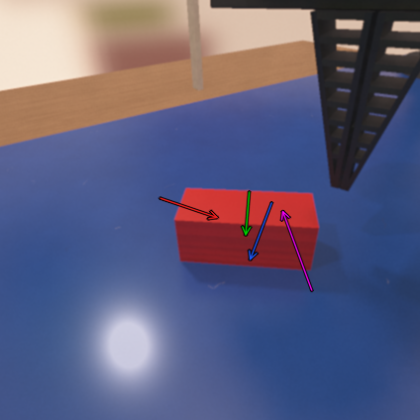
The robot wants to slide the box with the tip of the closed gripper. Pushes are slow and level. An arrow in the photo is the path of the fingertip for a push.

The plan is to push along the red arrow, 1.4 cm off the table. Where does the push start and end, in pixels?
From [160, 198] to [217, 217]

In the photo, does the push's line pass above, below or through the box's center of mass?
Through it

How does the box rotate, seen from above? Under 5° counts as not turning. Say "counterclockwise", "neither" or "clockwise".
neither
